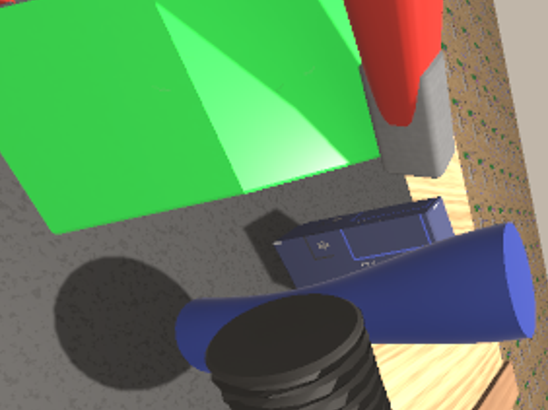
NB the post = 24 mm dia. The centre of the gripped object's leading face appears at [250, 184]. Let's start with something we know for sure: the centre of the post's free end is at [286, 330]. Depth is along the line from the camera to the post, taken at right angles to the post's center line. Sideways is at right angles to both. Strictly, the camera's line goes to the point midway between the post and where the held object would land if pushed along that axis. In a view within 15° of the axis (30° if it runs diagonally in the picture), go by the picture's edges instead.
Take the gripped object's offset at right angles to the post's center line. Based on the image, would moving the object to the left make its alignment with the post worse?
No
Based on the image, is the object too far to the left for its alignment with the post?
No
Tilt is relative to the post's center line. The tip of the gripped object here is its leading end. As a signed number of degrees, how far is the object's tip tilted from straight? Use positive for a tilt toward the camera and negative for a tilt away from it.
+16°
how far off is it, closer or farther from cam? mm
farther, 3.9 mm
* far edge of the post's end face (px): [274, 299]
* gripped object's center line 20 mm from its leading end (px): [178, 29]
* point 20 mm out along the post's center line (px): [238, 217]
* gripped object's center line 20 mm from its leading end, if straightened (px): [187, 25]
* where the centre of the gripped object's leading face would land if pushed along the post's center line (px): [300, 313]
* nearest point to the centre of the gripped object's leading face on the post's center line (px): [230, 198]
